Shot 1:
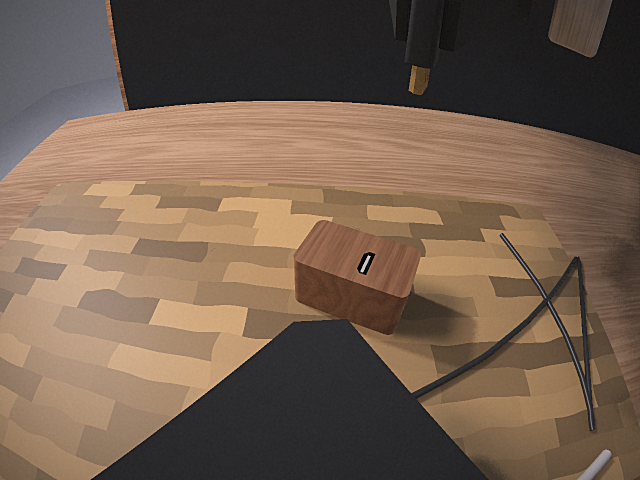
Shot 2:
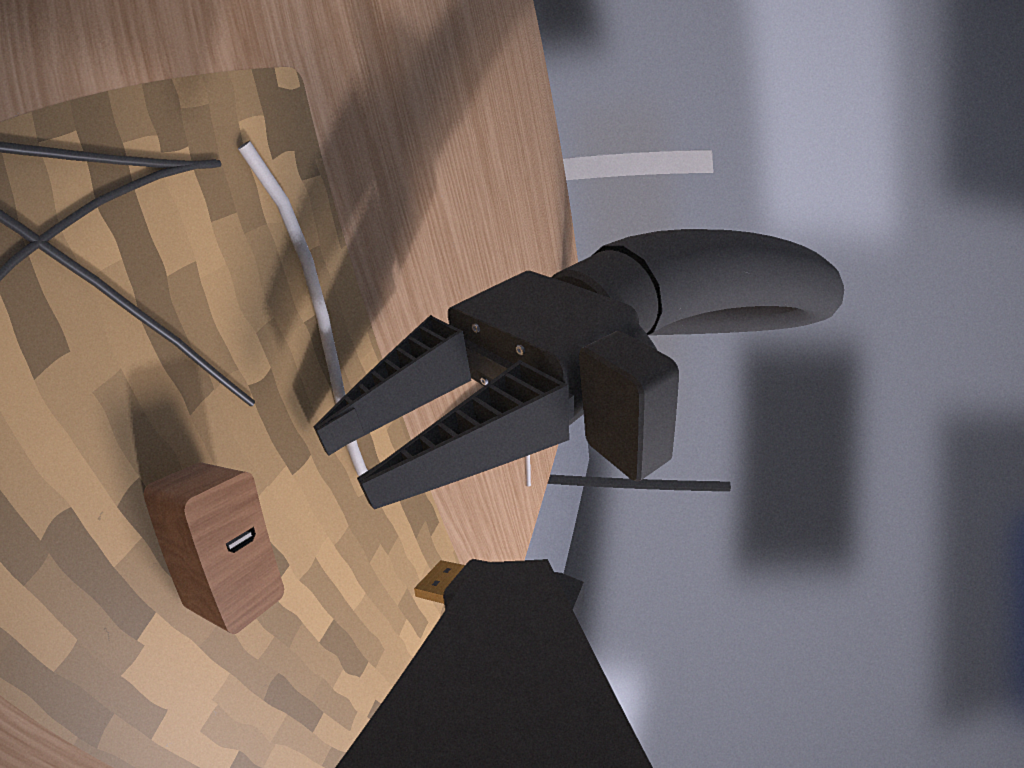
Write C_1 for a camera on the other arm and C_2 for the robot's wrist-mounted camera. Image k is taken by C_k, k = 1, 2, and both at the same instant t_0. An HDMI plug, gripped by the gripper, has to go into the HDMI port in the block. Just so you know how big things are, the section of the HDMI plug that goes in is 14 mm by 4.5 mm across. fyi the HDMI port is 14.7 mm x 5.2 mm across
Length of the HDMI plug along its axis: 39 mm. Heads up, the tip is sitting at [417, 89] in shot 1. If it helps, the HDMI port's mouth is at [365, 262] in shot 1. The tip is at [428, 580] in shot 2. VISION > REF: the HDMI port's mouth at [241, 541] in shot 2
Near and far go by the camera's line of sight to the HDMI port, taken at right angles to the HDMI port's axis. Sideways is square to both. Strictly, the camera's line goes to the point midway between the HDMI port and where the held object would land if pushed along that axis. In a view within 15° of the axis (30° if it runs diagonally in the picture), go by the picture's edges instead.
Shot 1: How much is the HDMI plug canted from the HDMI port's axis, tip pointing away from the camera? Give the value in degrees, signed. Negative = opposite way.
-2
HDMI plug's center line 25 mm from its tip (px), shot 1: [428, 15]
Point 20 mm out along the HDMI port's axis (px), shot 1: [371, 230]
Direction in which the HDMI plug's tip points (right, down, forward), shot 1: [-0.04, 0.75, 0.66]
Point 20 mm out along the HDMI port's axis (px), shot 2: [278, 553]
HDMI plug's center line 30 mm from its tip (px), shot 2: [539, 602]
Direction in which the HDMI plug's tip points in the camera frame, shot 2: [-0.93, -0.03, 0.36]
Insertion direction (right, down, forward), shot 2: [-0.94, -0.01, 0.33]
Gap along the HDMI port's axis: 81.2 mm
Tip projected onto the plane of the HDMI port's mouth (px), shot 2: [230, 527]
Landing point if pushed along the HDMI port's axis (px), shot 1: [382, 262]
